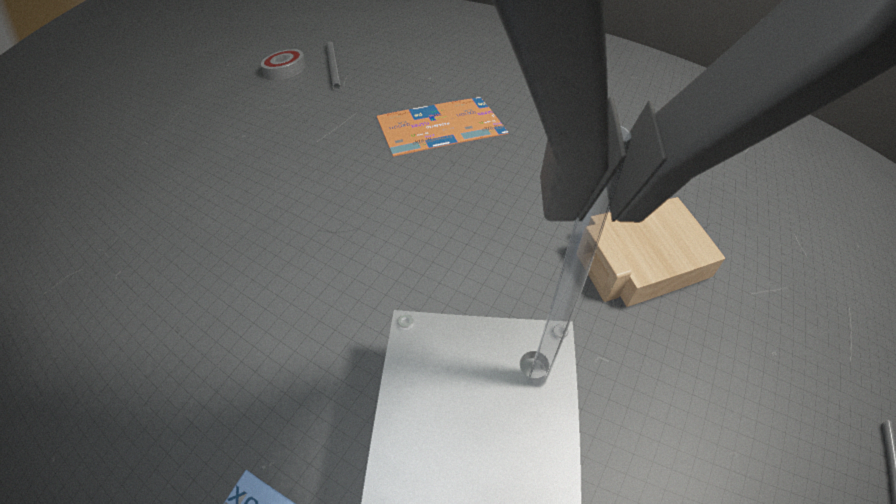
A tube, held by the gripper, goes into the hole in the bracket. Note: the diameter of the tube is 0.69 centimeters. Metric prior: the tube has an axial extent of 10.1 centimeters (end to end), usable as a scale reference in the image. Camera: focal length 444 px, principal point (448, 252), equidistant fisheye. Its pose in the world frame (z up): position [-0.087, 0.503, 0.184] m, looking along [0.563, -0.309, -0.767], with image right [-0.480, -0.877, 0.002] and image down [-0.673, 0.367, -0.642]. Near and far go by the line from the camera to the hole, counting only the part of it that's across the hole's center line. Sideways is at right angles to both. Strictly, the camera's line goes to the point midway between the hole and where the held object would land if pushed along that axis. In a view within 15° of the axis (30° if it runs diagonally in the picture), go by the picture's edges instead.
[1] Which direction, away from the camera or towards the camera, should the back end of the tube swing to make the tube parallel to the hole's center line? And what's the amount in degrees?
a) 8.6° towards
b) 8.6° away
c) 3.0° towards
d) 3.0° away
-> c
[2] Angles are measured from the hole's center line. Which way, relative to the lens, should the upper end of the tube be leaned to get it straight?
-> Toward the lens
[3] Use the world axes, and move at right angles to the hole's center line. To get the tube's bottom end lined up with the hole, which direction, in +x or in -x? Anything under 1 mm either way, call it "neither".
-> +x
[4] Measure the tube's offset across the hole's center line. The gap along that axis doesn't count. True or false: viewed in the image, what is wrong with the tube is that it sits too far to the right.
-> True
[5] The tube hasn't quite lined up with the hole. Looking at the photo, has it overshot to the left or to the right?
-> It has overshot to the right.
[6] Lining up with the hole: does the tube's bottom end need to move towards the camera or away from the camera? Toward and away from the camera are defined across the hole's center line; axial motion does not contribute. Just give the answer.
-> Away
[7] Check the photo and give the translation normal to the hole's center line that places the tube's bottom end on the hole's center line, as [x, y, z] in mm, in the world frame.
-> [5.6, -2.5, 0.0]
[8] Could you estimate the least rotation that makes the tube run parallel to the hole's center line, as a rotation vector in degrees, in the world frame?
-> [-2, -3, 0]
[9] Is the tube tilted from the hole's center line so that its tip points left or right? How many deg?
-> Right, 1.5°
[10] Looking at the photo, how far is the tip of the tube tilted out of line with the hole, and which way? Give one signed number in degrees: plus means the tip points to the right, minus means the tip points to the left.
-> 1.5°
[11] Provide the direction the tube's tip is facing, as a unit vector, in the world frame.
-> [-0.05, 0.03, -1.00]
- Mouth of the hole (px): (534, 364)
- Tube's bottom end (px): (537, 378)
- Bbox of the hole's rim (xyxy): [519, 350, 549, 378]
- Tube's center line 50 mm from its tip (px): (567, 294)
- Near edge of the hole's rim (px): (529, 376)
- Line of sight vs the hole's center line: 27.5°
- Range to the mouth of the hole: 16.7 cm
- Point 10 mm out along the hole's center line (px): (539, 352)
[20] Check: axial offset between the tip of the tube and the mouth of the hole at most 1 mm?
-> Yes
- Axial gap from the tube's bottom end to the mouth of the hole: 0.4 mm
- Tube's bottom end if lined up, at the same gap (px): (534, 363)
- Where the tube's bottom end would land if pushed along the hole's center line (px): (537, 379)
